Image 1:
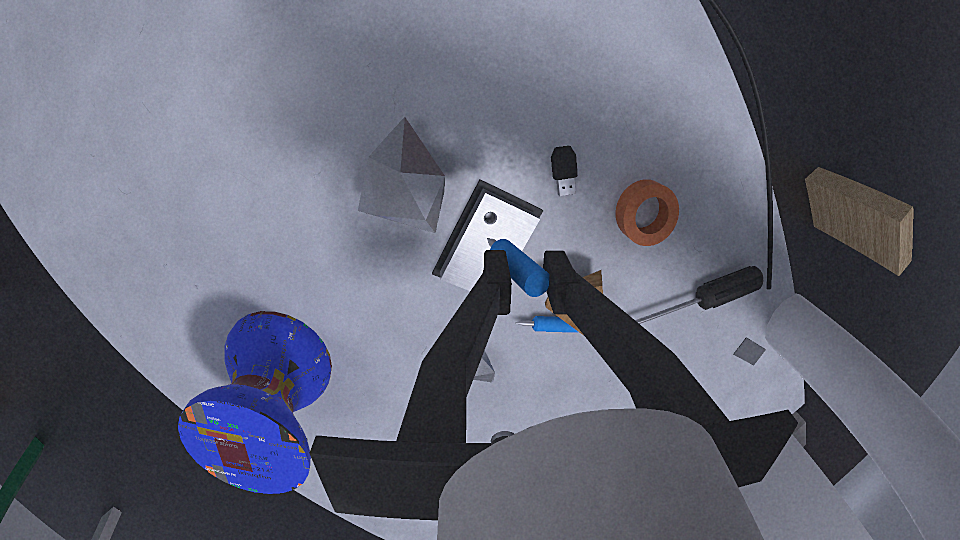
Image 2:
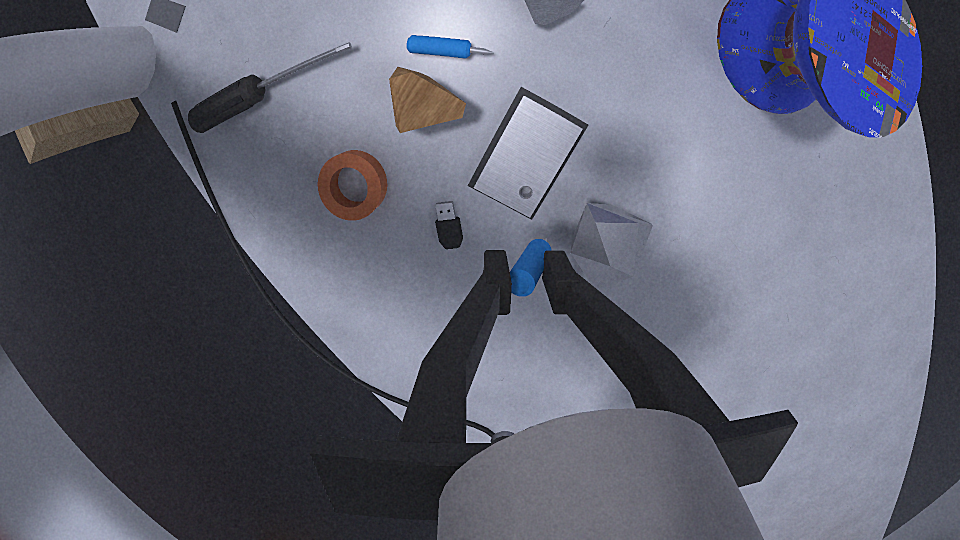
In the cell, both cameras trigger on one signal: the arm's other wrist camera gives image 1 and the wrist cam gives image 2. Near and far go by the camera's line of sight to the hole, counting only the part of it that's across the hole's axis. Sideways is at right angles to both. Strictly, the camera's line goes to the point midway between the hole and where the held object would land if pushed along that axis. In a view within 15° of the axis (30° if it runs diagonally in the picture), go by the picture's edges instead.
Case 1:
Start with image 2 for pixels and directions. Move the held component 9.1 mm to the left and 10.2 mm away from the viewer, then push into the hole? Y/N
No. That move goes the wrong way. Swing the held component's tail end 14° to the right and 2° away from the viewer, pivoting on its tip. Move the held component 9.1 mm to the left and 10.2 mm toward the viewer. Then guide it straight in.

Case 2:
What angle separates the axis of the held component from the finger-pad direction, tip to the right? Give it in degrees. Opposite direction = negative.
21
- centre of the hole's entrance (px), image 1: (490,218)
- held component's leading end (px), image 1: (487,238)
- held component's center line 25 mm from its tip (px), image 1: (508,257)
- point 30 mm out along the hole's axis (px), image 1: (498,234)
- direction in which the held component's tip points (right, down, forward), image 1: [-0.37, -0.41, 0.84]
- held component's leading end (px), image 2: (546,238)
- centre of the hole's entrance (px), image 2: (525,192)
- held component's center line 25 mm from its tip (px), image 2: (535,257)
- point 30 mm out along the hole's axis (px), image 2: (526,205)
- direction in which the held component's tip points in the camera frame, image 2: [0.34, -0.40, 0.85]
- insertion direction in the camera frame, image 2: [0.10, -0.43, 0.90]
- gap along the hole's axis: 57.5 mm
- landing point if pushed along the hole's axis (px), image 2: (541,206)
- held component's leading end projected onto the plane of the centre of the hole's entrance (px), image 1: (474,205)
